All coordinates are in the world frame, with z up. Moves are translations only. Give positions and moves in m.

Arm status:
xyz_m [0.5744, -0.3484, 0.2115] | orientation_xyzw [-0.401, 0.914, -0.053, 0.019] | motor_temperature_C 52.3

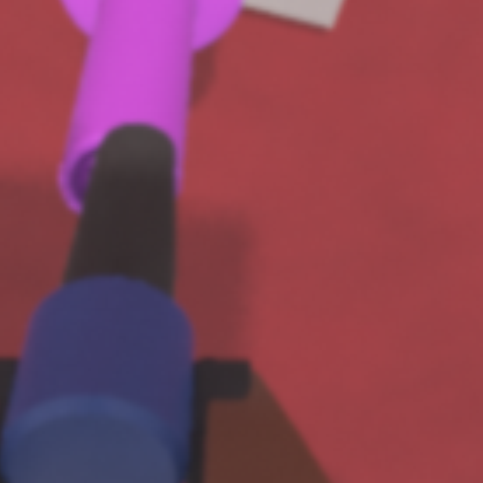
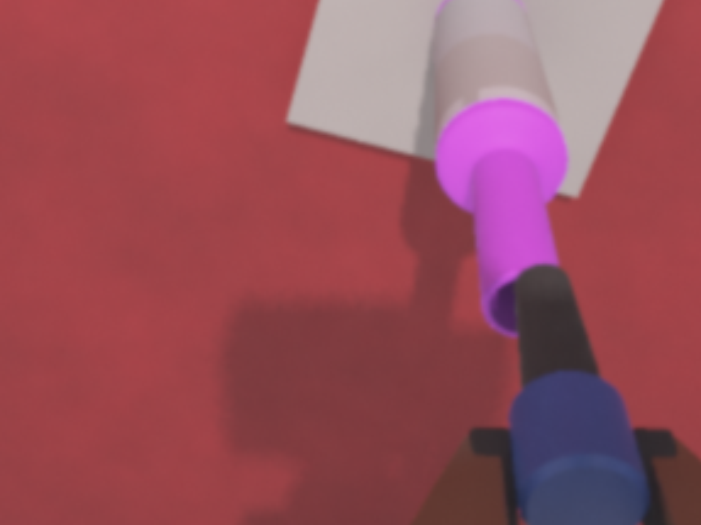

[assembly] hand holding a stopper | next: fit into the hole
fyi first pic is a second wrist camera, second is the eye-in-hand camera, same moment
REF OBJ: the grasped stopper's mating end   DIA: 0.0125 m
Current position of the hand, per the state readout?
[0.5744, -0.3484, 0.2115]
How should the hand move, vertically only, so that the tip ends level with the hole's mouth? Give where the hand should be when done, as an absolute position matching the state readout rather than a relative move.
[0.5744, -0.3484, 0.2092]
